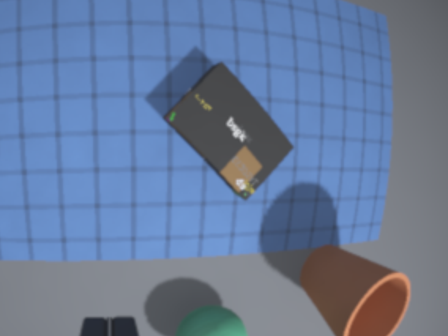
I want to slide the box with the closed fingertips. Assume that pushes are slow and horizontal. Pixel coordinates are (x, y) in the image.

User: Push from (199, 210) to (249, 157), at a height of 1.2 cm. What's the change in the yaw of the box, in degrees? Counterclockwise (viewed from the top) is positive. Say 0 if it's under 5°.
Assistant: 36
